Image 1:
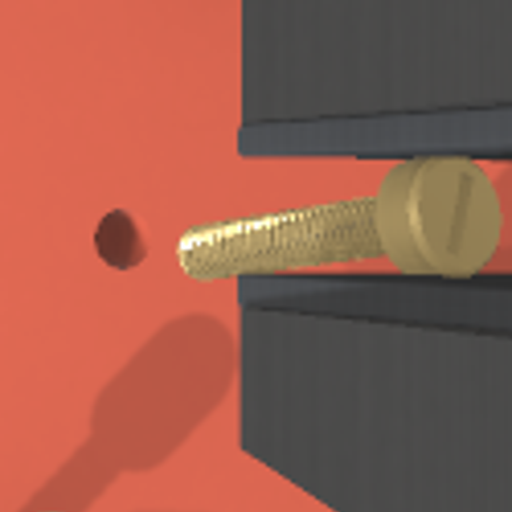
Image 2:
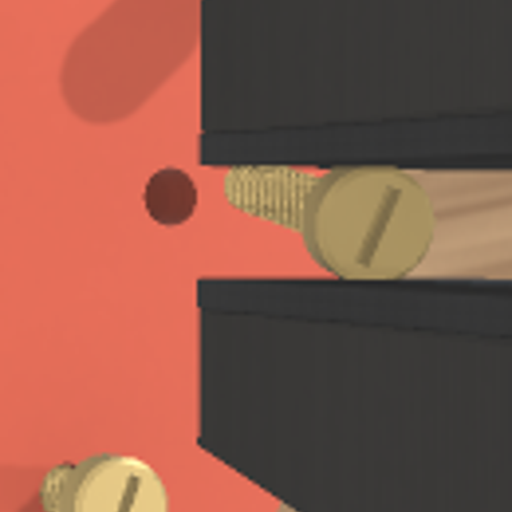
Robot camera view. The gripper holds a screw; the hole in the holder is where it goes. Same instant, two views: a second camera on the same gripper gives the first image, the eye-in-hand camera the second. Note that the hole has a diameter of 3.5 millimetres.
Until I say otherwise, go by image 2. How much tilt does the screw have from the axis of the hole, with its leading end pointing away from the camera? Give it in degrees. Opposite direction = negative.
11.8

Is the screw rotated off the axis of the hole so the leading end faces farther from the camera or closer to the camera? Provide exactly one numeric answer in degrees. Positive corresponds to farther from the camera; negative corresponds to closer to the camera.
11.8

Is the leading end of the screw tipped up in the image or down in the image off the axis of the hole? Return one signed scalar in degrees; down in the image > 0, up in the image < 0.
-6.6

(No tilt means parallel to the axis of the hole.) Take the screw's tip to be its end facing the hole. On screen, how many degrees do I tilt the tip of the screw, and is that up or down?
6.6°, down

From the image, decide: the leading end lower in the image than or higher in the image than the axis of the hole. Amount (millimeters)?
Higher, 0.6 mm

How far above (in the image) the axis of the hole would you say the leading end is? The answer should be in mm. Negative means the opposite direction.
0.6
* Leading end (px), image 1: [198, 253]
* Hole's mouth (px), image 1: [122, 239]
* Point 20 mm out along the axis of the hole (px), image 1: [313, 246]
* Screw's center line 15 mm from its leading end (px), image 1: [409, 221]
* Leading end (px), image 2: [248, 185]
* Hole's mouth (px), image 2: [170, 196]
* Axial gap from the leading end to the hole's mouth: 8.8 mm
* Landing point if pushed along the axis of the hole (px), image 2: [170, 186]
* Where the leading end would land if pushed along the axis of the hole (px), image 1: [122, 249]

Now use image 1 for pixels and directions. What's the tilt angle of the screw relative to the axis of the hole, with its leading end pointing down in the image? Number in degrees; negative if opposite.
7.4
